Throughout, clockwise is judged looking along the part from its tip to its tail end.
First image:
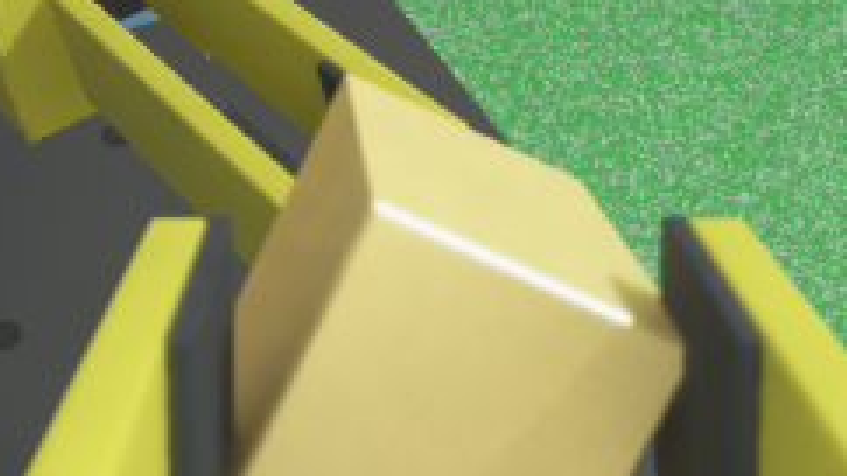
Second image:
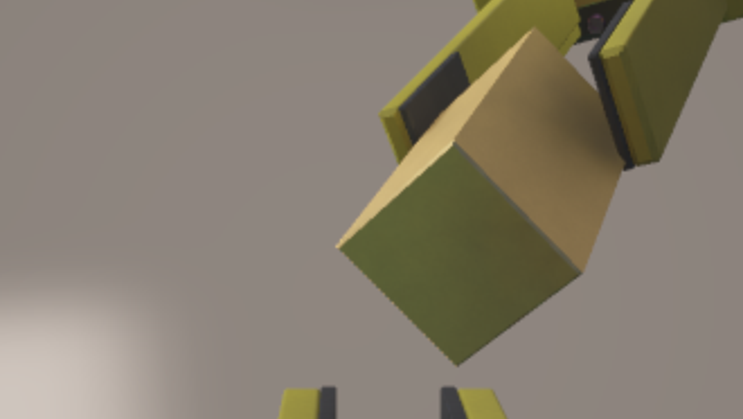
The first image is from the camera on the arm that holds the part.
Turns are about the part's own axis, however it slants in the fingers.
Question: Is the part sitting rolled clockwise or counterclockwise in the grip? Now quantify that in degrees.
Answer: counterclockwise, 26 degrees

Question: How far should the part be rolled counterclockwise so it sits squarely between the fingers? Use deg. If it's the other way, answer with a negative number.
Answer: -26
